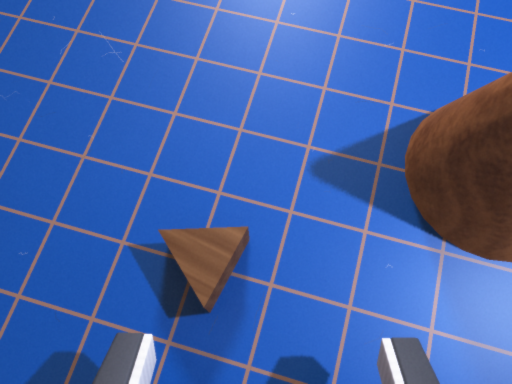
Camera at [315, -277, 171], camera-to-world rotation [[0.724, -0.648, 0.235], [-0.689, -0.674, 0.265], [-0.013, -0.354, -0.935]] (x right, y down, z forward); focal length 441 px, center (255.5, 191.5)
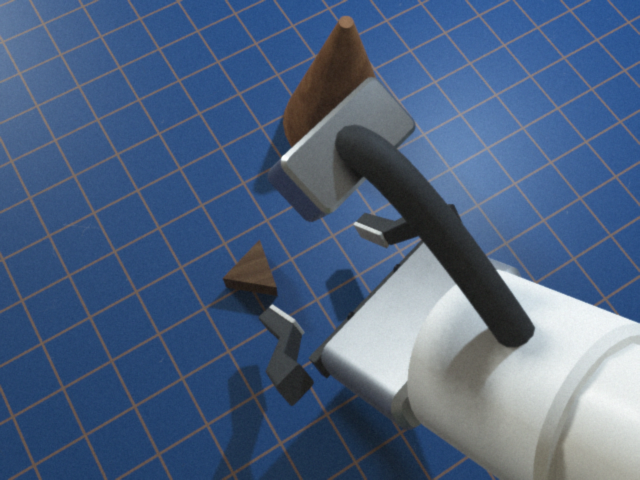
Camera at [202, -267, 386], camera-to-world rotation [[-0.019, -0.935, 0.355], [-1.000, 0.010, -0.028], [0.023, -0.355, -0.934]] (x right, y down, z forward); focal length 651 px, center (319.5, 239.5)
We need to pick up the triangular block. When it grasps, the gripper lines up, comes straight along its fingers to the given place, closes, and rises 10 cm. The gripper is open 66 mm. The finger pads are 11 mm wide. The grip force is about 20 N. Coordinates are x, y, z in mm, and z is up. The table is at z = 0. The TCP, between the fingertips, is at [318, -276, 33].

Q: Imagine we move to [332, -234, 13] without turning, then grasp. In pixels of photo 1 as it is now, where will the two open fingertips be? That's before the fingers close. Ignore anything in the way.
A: [126, 233] and [304, 236]

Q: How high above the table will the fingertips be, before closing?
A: 13 mm

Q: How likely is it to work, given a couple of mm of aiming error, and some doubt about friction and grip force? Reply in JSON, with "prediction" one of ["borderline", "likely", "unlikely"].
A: {"prediction": "likely"}

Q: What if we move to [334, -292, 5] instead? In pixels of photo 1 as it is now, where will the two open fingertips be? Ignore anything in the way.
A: [236, 351] and [424, 354]

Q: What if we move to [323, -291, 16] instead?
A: [207, 371] and [411, 375]
